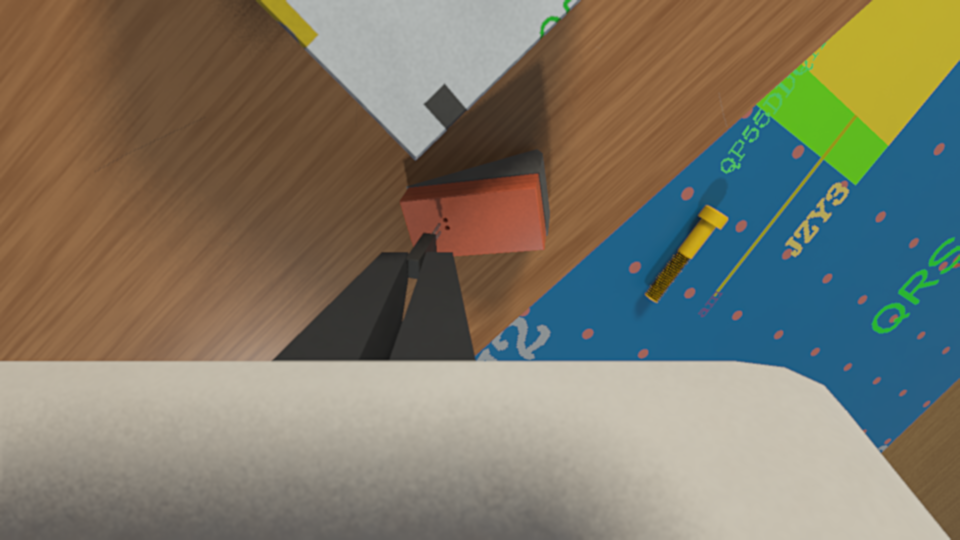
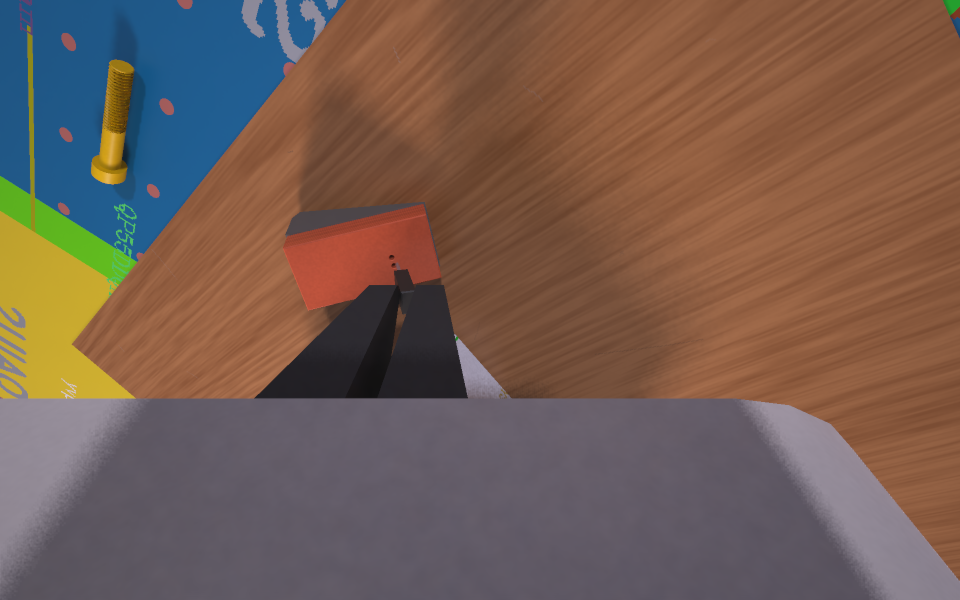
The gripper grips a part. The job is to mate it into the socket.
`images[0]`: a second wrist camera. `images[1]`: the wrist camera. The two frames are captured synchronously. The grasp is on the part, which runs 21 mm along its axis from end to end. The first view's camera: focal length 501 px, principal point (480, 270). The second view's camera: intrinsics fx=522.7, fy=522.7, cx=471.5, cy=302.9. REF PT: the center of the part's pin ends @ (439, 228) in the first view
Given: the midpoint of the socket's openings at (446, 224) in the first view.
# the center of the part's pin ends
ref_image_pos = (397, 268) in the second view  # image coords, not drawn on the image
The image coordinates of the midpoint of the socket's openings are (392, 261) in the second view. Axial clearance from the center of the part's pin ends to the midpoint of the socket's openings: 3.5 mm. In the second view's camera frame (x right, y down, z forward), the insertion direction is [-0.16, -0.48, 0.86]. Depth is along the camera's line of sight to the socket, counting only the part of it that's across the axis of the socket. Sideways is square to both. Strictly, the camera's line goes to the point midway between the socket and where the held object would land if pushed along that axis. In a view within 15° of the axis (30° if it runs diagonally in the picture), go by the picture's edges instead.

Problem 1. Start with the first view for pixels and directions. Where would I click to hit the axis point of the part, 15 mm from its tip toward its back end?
(421, 257)
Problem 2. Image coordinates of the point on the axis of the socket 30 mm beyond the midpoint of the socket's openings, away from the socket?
(418, 285)
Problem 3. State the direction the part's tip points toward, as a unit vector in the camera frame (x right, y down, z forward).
[0.26, -0.56, 0.78]
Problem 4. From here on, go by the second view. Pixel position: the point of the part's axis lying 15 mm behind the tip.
(405, 292)
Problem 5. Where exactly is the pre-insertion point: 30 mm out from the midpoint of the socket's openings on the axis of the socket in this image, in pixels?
(397, 315)
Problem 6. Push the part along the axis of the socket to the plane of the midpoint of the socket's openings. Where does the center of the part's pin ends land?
(397, 263)
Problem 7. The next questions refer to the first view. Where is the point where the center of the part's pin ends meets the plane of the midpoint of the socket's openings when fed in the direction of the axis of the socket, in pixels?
(442, 222)
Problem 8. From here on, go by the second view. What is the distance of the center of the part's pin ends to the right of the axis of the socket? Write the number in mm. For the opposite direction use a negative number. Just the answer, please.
1.1
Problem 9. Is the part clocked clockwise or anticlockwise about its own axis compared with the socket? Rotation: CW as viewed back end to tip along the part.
clockwise
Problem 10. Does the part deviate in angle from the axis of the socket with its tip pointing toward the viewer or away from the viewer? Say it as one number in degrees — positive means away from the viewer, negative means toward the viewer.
1
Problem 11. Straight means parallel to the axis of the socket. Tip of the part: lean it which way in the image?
Right
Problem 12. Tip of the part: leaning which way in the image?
Left
